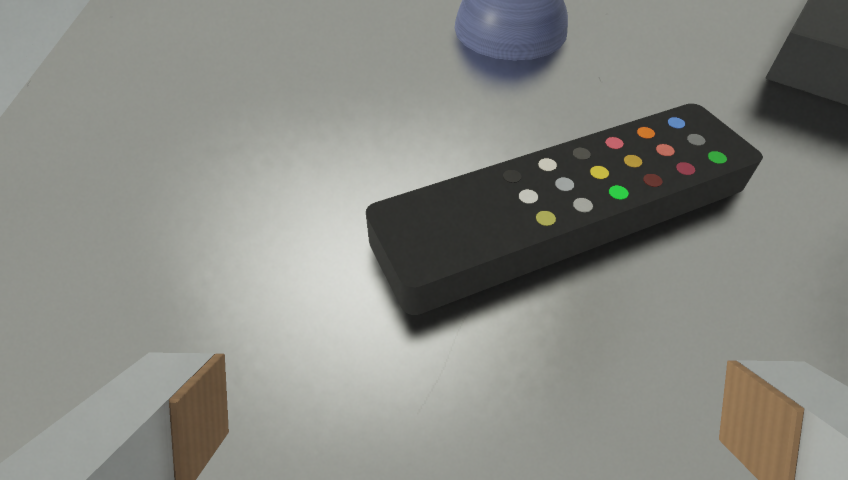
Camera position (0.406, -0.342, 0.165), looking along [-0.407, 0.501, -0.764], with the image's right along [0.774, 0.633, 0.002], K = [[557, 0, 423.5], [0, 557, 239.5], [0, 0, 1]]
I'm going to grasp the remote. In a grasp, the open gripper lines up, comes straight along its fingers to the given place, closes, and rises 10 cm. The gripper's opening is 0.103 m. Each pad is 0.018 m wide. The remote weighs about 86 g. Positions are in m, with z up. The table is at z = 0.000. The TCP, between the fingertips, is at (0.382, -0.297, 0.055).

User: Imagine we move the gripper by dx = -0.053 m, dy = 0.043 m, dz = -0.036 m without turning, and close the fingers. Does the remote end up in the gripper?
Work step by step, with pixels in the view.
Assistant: Open fingertips: (261, 253) and (568, 257)
Their height above the table: 0.018 m
Way in: clear.
The fingers overlap it by 0.008 m from their tips.
They meet a corner or a slope.
That's too steep for friction to hold.
Answer: No
